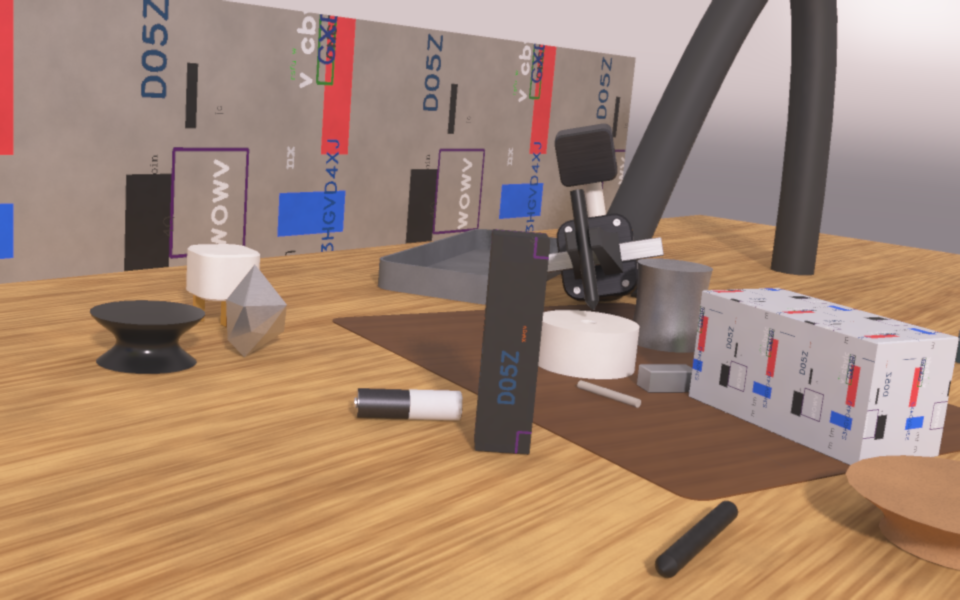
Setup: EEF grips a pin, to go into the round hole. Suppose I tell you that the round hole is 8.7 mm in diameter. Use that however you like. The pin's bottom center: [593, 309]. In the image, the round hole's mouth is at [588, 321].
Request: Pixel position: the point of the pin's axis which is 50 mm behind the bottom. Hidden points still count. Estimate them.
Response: [581, 226]

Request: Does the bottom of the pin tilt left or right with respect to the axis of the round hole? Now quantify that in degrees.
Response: right, 14 degrees

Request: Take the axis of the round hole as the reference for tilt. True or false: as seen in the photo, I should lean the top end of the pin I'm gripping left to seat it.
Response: False

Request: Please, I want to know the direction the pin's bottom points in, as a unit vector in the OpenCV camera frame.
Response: [0.13, 0.99, -0.07]

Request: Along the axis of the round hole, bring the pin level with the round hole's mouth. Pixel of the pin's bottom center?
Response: [592, 322]

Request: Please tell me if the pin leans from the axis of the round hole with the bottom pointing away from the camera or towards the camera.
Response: towards

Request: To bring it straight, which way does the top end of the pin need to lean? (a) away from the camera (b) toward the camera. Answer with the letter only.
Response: b

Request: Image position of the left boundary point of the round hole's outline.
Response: [581, 321]

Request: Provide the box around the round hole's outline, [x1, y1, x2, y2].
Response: [581, 320, 595, 323]

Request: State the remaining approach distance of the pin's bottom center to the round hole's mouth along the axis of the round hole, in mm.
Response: 7.9 mm

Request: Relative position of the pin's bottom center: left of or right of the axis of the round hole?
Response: right

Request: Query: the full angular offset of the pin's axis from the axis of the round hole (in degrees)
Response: 20 degrees
